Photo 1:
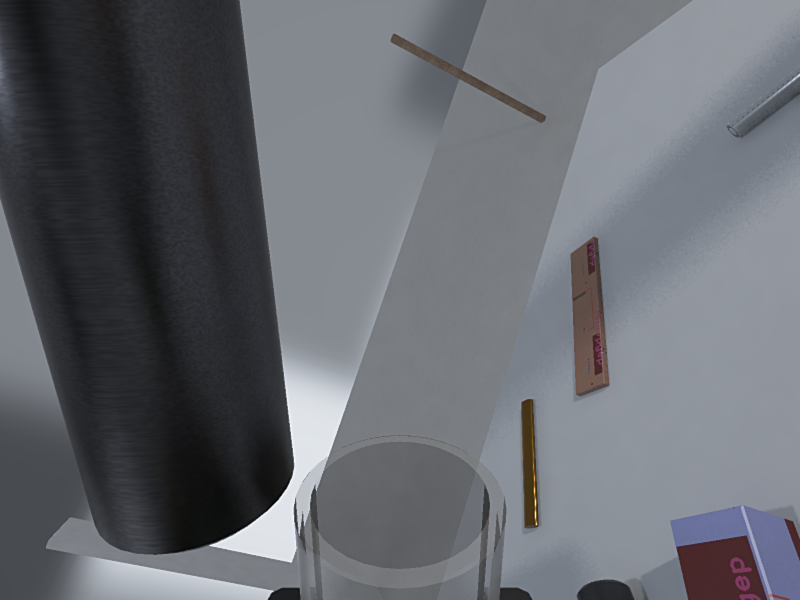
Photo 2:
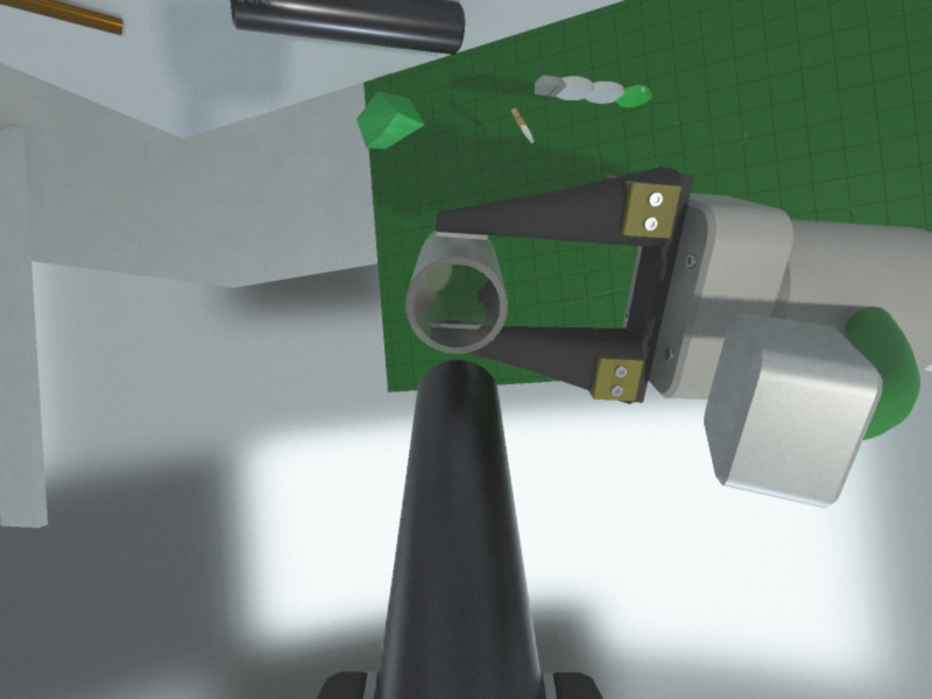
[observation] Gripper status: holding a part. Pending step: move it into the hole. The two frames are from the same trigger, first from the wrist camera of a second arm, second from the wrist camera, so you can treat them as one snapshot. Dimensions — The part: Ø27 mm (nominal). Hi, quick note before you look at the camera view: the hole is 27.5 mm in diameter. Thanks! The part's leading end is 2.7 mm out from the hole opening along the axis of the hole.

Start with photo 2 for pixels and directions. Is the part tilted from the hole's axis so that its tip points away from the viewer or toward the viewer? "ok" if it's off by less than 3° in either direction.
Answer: ok
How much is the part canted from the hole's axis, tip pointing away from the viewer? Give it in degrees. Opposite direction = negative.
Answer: -2
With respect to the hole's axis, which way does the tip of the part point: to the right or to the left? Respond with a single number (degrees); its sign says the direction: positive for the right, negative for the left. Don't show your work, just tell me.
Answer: -1
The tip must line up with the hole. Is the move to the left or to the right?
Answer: Left
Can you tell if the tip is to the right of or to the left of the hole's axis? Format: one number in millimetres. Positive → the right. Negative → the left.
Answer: +0.9
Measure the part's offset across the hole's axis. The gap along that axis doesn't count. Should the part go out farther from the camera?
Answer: No
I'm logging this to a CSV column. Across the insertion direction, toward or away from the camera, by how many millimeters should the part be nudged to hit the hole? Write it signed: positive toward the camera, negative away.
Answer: 29.4
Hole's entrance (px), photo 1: (399, 493)
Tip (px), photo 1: (203, 489)
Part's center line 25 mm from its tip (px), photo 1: (172, 333)
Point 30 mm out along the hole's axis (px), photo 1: (399, 310)
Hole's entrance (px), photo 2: (456, 307)
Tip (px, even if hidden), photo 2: (457, 394)
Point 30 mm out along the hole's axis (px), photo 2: (455, 342)
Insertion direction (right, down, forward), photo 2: [-0.01, -0.38, 0.92]
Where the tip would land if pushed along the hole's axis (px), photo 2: (457, 390)
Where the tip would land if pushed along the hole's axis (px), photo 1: (205, 504)
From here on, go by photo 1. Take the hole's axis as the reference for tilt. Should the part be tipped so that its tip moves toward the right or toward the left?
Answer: Its tip should move toward the left.
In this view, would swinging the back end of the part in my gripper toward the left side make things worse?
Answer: Yes
